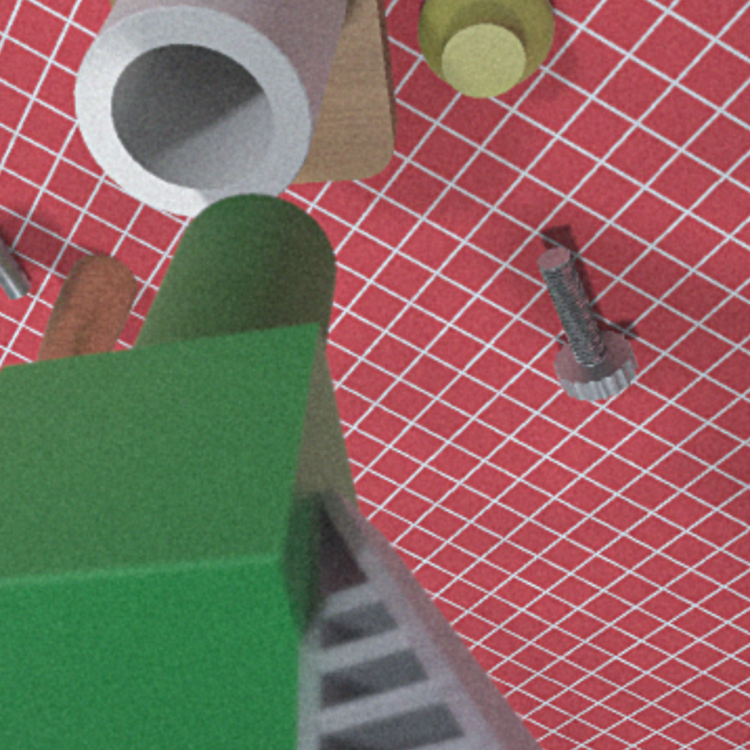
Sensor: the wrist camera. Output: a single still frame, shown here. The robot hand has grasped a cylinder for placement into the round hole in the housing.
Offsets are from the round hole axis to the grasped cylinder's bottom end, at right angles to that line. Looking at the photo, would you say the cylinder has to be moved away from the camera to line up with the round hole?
No
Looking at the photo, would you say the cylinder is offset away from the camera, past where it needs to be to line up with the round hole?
Yes
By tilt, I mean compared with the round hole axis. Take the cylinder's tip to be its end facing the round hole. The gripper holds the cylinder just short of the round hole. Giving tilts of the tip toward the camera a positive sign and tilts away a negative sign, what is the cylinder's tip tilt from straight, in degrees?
-13.6°
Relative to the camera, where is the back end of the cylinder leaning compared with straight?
Toward the camera
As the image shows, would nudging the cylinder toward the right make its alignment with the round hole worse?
Yes
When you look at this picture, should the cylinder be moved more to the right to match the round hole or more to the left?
left
